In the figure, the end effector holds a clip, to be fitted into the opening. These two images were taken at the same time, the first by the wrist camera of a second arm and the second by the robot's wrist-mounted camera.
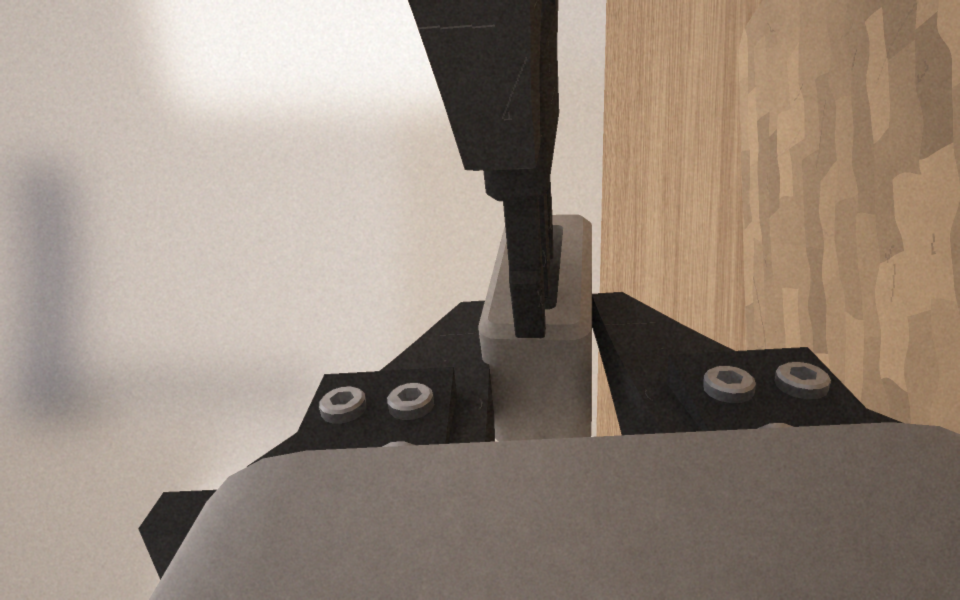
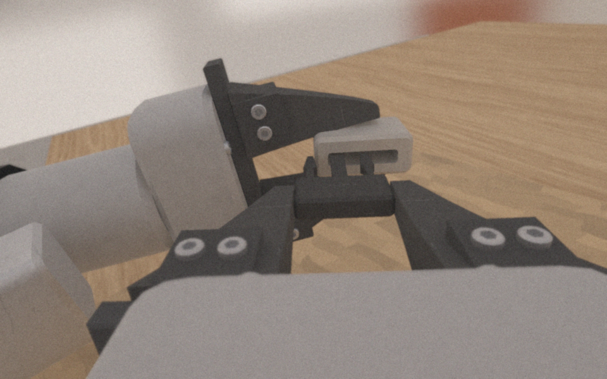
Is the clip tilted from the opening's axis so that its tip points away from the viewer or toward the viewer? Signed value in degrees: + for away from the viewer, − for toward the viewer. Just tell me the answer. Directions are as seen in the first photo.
+1.0
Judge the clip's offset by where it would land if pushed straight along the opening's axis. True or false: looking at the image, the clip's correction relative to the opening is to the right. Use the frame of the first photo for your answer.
True
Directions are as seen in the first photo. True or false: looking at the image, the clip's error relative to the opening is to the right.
False
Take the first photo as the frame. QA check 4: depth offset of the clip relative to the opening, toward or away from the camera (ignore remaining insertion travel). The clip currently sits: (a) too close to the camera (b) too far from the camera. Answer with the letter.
a
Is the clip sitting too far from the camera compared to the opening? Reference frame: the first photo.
No
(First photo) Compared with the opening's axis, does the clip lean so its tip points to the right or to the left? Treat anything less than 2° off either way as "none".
none
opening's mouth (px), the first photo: (543, 262)
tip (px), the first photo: (536, 290)
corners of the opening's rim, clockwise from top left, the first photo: (533, 225), (563, 224), (556, 309), (518, 309)
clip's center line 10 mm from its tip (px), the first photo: (532, 231)
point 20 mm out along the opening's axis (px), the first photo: (537, 144)
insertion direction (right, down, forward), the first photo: [0.11, 0.83, 0.54]
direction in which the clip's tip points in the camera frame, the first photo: [0.11, 0.82, 0.56]
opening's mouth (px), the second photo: (362, 158)
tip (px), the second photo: (337, 159)
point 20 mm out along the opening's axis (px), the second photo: (371, 180)
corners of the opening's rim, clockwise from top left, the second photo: (327, 153), (398, 149), (397, 162), (328, 166)
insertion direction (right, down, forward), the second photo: [0.02, -0.43, 0.90]
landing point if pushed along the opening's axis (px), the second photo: (336, 158)
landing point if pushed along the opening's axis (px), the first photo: (536, 296)
